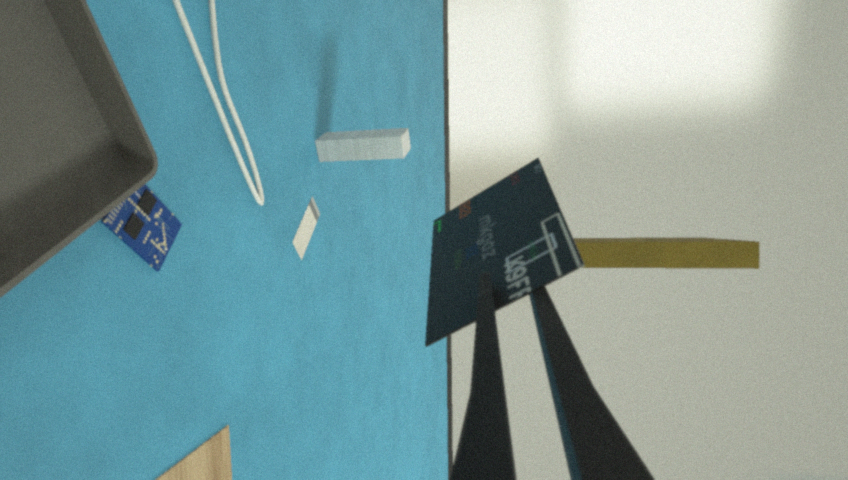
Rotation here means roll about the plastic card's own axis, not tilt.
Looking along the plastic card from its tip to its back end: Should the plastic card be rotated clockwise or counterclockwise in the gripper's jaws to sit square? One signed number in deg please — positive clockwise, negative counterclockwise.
-29
